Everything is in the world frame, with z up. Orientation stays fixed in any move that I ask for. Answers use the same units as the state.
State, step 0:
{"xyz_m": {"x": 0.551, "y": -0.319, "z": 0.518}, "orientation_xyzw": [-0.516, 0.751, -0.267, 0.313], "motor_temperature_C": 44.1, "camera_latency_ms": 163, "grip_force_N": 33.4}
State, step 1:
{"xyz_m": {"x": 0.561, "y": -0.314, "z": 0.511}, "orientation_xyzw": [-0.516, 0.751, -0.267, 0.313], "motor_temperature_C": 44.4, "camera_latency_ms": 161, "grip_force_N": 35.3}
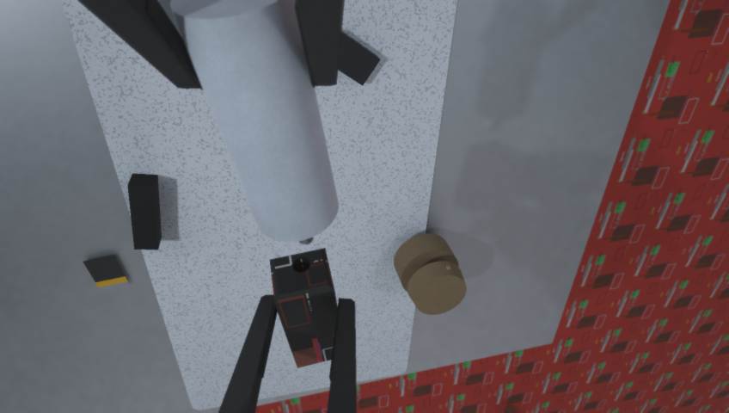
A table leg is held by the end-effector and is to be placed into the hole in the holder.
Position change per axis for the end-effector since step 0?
{"x": 0.010, "y": 0.005, "z": -0.007}
